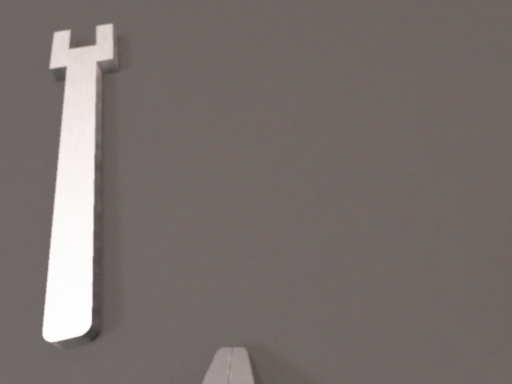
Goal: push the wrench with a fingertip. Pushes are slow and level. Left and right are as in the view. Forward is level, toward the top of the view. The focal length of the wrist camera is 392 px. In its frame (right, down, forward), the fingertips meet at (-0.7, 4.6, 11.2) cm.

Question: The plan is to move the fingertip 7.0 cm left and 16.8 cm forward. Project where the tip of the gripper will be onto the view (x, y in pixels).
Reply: (114, 26)

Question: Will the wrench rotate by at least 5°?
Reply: No.

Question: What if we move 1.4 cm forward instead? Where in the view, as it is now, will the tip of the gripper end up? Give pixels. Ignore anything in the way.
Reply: (234, 304)
